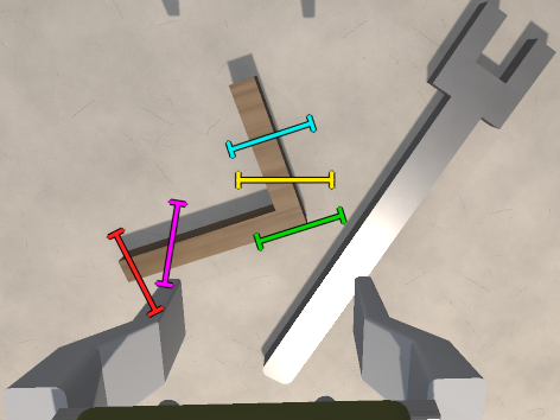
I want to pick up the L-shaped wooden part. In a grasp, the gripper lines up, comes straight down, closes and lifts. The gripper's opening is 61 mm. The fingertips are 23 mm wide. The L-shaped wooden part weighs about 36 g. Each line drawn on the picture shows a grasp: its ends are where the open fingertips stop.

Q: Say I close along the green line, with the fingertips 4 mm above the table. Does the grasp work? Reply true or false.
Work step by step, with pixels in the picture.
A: Open fingertips: (258, 241) and (341, 215)
Way in: a finger hits the L-shaped wooden part at (249, 234).
Answer: false
